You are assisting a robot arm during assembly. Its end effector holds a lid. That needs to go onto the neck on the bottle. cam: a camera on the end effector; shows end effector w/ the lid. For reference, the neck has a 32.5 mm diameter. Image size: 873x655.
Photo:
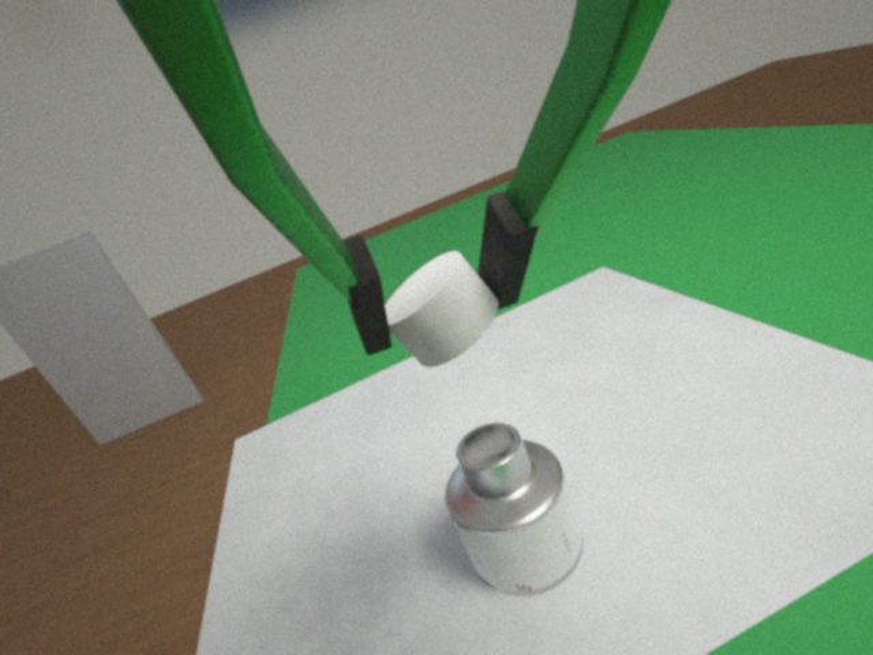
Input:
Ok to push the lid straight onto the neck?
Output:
No. Tilt the lid's top 19° to the right, pivoting on its leading end. Move the lid 5 mm to the left and 26 mm away from the viewer. Then guide it straight on.
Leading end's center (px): (457, 330)
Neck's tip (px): (487, 444)
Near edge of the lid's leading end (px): (466, 351)
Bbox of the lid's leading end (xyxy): [419, 295, 498, 367]
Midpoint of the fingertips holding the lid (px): (436, 309)
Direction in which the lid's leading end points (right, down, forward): [0.63, 0.69, 0.37]
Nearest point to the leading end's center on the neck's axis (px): (435, 310)
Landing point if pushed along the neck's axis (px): (512, 476)
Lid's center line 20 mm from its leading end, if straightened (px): (439, 281)
